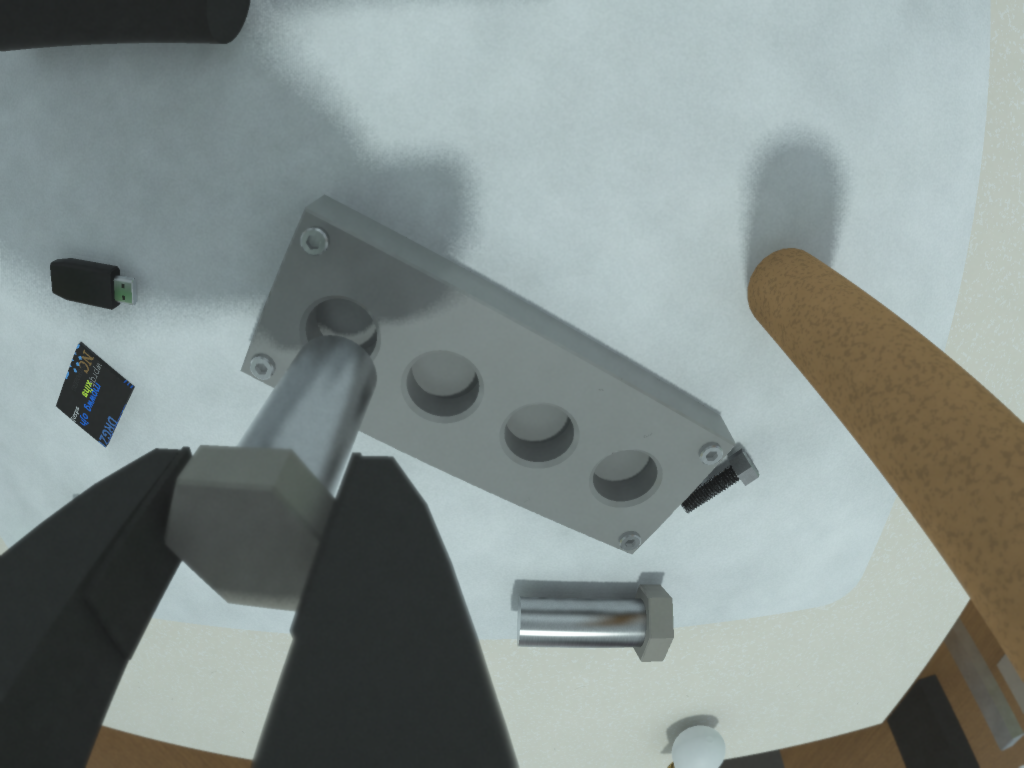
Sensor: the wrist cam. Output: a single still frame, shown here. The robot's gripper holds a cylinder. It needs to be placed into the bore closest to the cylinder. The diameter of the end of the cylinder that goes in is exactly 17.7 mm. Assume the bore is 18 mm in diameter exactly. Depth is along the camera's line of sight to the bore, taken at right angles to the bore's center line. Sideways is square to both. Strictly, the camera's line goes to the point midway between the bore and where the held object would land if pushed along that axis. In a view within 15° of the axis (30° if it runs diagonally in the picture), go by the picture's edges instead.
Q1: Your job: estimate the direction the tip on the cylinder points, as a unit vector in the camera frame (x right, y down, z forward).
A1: [0.00, -0.49, 0.87]
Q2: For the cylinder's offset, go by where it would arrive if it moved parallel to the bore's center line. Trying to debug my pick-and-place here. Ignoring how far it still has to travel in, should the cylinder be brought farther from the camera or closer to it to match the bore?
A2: Farther
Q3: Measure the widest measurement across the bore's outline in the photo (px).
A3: 74 px
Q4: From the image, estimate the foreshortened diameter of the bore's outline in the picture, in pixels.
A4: 65 px
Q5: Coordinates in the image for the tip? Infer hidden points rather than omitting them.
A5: (335, 374)
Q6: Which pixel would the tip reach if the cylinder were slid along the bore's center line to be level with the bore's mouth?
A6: (357, 333)
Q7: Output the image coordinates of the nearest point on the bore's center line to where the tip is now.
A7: (314, 376)
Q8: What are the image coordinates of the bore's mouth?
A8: (339, 335)
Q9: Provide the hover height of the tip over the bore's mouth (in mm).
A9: 20 mm
